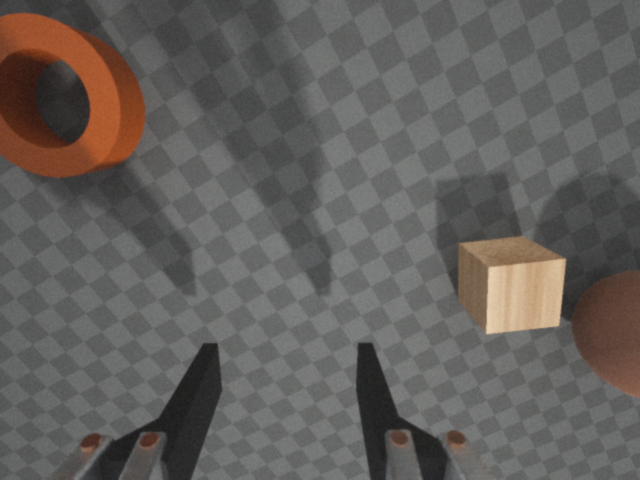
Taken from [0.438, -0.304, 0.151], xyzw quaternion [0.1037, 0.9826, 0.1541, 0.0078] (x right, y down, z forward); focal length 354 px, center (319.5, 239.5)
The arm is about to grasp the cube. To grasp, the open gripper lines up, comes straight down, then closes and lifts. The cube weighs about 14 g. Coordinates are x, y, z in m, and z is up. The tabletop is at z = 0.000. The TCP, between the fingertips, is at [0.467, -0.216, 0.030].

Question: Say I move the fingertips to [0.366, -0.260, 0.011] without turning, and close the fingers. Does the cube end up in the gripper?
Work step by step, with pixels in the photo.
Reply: Open fingertips: [443, 201] and [578, 202]
Their height above the table: 0.011 m
Way in: clear.
Between the pads: nothing. They close 0.006 m to the side of it.
Answer: No.

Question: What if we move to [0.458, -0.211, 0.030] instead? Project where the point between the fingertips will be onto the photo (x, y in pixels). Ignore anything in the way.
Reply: [313, 373]

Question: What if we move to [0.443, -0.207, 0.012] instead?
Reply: [347, 348]

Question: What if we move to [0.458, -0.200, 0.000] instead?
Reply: [318, 350]

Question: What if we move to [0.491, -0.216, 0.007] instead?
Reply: [242, 344]

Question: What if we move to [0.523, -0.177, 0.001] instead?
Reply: [206, 412]

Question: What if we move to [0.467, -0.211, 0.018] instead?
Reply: [293, 357]
